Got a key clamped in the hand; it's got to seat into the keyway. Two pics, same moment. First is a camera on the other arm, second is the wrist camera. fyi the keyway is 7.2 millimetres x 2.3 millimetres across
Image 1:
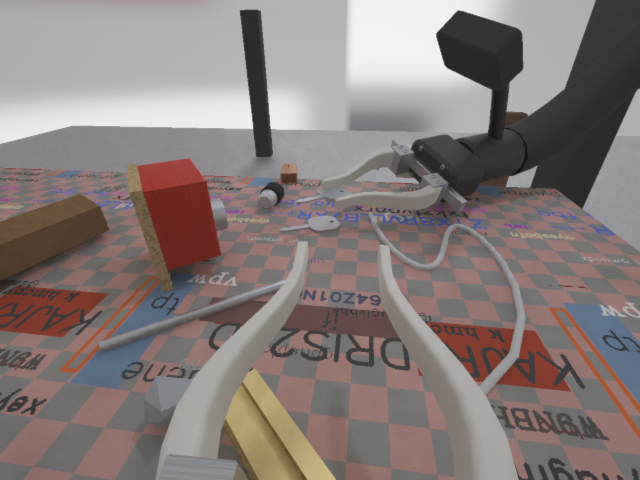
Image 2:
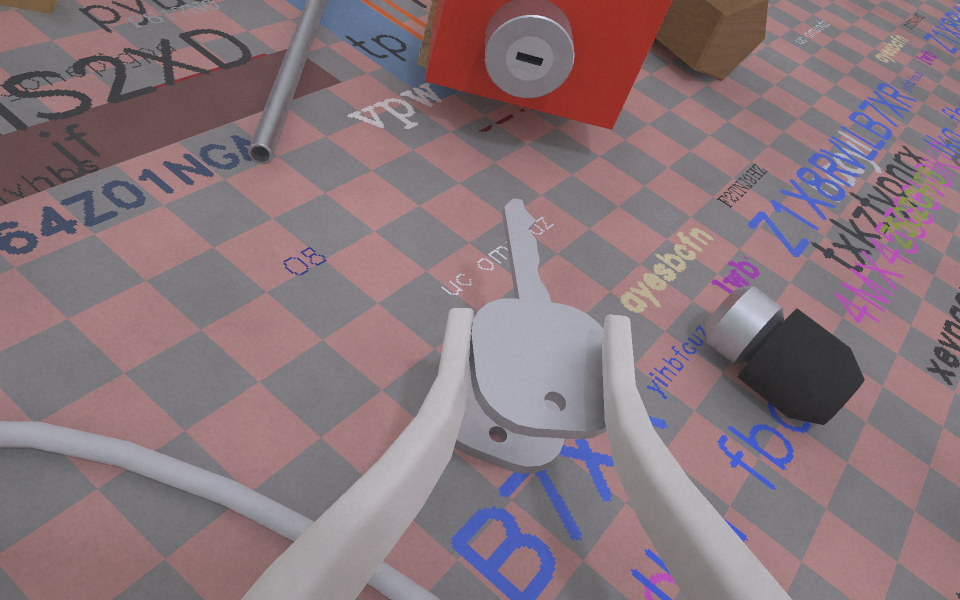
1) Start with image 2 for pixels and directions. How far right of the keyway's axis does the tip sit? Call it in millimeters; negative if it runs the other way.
-5
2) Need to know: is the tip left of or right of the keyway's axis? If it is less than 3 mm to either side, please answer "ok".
left
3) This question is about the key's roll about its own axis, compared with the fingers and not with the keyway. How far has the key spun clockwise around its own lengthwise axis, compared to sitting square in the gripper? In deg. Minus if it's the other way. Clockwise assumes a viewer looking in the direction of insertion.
18
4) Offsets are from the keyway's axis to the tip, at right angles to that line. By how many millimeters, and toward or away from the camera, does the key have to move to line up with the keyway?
1 mm toward the camera.
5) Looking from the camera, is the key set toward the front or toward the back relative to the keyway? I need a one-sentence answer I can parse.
It is set toward the back.
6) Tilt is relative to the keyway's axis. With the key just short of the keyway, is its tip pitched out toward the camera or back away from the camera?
Out toward the camera
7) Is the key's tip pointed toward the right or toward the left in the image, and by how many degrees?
Toward the left, 6°
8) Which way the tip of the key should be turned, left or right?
It should be turned to the right.
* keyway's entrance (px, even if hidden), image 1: (223, 213)
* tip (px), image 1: (295, 202)
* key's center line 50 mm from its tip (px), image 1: (340, 192)
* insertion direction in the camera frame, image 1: [-0.87, 0.26, -0.41]
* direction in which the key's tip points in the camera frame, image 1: [-0.80, 0.25, -0.55]
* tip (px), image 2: (516, 202)
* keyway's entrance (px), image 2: (529, 58)
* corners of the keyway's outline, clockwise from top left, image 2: (517, 51), (543, 58), (540, 66), (515, 59)
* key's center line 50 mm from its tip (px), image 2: (551, 402)
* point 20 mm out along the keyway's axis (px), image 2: (531, 98)
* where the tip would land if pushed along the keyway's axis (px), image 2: (512, 64)
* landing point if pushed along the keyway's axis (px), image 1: (225, 218)
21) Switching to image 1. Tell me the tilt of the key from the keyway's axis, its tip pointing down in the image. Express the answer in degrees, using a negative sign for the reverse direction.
-1
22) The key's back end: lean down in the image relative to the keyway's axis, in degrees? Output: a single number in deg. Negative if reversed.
1
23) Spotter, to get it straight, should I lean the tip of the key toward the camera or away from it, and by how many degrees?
Away from the camera, 9°
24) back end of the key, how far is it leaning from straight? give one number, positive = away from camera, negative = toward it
+9°
